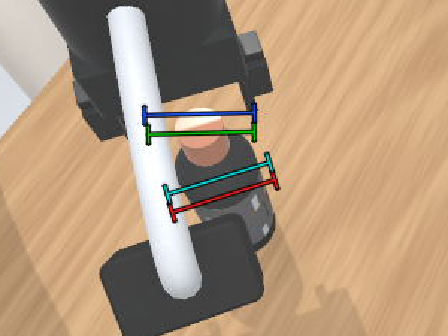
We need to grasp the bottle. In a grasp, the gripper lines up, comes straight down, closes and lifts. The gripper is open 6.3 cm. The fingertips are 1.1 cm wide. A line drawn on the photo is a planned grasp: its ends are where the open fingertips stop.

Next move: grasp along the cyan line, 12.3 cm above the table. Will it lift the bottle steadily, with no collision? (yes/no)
no
